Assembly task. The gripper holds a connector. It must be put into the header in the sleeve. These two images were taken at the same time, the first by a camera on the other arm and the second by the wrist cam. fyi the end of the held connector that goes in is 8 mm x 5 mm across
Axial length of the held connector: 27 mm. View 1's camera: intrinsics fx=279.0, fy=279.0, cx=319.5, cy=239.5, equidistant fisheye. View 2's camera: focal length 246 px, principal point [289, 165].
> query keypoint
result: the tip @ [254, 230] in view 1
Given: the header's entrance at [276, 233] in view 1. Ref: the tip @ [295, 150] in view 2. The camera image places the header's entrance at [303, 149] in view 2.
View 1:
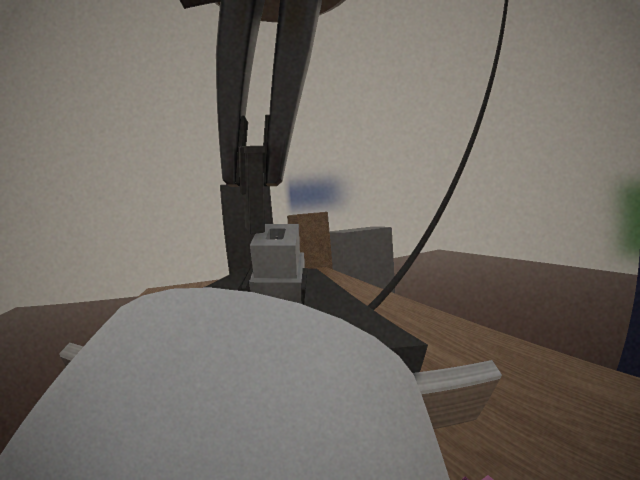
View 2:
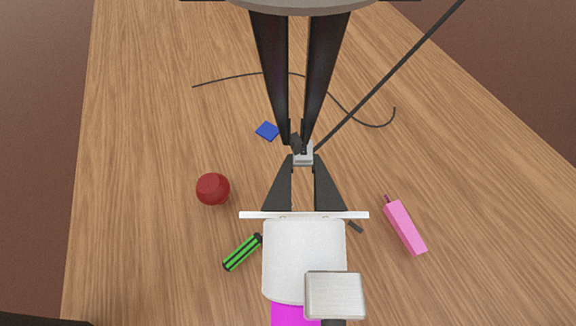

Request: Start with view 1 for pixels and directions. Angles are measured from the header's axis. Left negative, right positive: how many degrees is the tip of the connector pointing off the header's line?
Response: -2°

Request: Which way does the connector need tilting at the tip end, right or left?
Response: Right

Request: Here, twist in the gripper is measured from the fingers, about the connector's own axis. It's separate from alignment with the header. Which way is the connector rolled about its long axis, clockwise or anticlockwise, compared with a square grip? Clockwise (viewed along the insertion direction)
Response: Anticlockwise

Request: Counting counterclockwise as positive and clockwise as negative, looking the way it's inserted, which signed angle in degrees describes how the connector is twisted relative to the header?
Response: 26°

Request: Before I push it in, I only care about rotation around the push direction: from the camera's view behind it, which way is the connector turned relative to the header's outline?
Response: Counterclockwise

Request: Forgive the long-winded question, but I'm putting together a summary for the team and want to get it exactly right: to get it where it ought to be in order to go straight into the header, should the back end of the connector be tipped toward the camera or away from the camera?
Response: Toward
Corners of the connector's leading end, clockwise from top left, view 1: [245, 227], [259, 225], [265, 232], [250, 234]
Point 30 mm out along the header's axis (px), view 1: [270, 141]
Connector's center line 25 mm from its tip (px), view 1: [252, 152]
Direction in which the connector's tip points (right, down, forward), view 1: [-0.02, 0.94, 0.35]
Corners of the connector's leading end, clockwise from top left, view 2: [290, 147], [295, 144], [300, 153], [294, 156]
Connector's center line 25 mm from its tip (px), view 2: [296, 139]
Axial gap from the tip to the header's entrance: 1.8 mm
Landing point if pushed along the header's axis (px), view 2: [295, 150]
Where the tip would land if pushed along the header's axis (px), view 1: [255, 235]
